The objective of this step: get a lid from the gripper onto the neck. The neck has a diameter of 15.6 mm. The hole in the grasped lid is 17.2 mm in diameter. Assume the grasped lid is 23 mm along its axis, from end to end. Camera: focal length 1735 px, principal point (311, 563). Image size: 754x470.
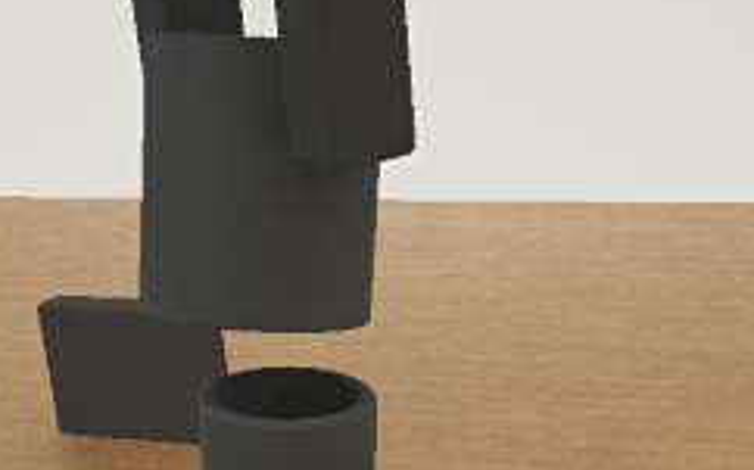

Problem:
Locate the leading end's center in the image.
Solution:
(254, 316)

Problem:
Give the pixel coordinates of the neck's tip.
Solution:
(288, 394)

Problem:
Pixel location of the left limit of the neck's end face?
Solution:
(198, 394)

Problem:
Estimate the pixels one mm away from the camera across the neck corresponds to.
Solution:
3.9

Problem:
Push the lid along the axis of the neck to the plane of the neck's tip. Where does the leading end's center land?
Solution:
(255, 380)

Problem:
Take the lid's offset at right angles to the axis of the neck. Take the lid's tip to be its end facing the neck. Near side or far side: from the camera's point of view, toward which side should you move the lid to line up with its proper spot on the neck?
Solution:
Near side

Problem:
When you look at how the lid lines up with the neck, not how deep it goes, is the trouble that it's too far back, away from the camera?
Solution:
Yes

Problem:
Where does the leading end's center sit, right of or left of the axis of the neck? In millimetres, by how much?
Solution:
left, 2.9 mm

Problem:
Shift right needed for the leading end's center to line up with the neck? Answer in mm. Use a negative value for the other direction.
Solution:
2.9

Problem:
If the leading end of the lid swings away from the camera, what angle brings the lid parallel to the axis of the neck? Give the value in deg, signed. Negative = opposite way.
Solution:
10

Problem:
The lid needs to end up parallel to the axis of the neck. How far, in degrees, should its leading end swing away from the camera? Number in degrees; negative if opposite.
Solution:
10

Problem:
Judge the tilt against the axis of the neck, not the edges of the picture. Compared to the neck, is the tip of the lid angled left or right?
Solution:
Left.

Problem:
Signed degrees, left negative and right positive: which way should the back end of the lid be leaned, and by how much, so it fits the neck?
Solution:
-3°
